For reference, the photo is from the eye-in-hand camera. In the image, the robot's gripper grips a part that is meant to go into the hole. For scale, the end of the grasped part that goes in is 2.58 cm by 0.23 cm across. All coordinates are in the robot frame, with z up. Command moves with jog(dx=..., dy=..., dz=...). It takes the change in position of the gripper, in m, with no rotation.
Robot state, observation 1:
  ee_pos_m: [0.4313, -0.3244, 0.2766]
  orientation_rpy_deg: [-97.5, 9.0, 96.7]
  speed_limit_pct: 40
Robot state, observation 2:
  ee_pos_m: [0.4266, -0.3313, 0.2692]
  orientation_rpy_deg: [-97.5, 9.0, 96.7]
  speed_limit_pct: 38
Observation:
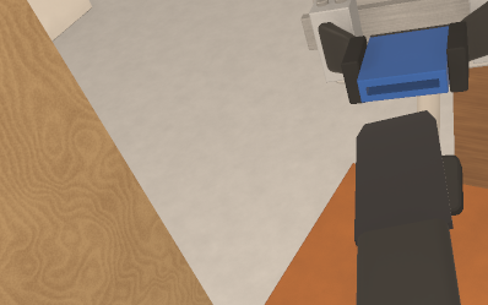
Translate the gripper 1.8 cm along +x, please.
jog(dx=0.0180, dy=0.0000, dz=0.0000)
